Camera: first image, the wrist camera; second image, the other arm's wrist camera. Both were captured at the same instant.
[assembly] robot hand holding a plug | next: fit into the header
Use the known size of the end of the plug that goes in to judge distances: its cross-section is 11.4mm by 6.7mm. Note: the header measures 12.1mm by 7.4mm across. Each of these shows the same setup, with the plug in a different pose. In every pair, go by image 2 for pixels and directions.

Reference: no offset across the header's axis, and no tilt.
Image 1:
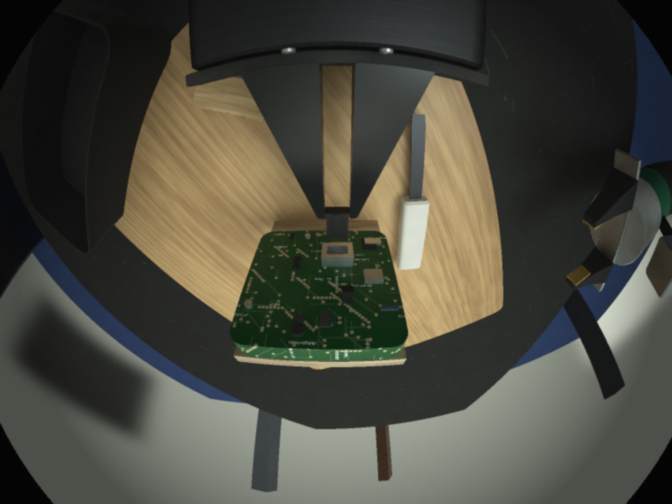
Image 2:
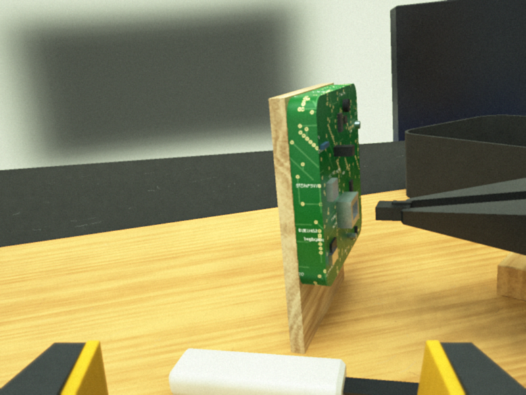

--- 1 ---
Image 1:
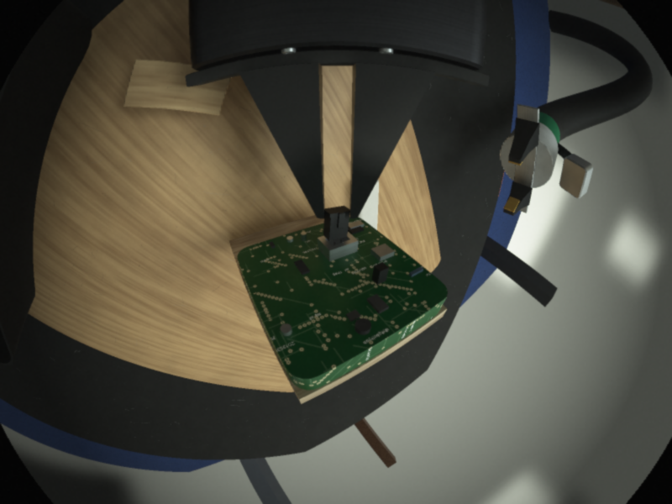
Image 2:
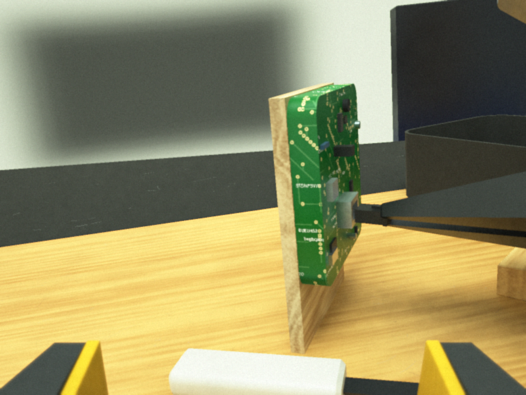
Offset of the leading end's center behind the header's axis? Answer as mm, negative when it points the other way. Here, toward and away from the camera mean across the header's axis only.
1

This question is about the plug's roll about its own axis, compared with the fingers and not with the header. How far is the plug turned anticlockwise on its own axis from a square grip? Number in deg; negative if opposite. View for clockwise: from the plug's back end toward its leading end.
31

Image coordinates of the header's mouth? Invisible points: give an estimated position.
[355, 209]

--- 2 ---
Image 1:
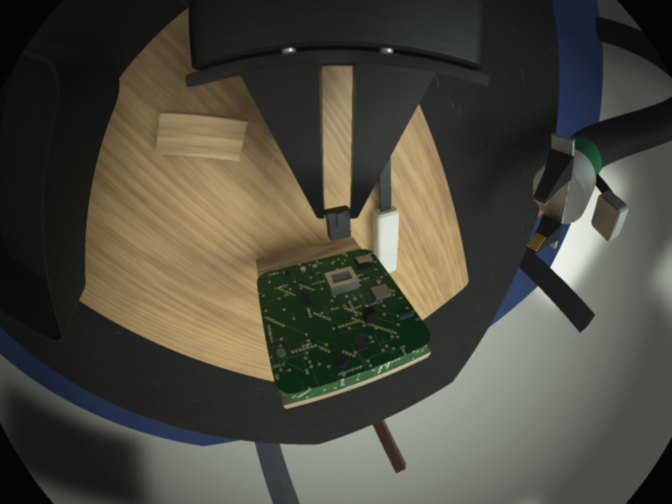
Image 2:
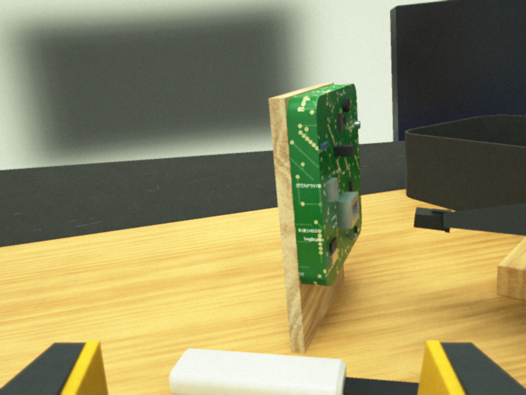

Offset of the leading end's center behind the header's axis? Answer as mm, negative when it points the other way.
1

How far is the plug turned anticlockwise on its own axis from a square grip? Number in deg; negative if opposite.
18

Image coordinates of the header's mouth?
[355, 209]

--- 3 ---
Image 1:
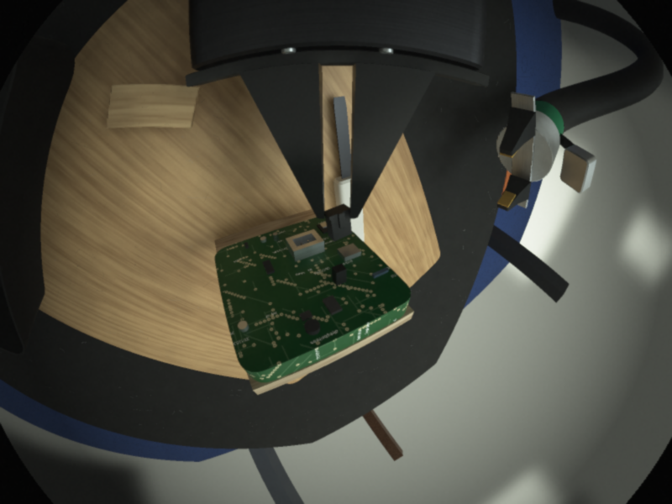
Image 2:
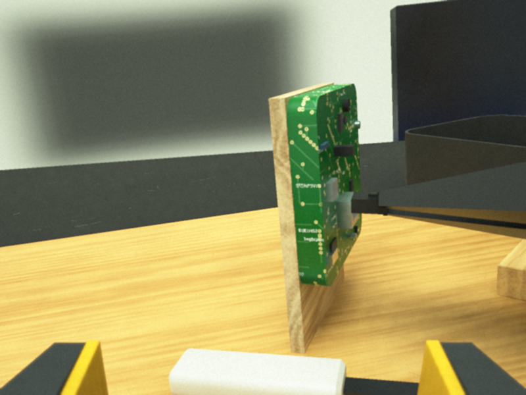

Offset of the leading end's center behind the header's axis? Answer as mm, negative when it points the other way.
-20

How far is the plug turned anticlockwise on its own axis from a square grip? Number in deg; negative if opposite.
30

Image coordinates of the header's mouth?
[355, 209]
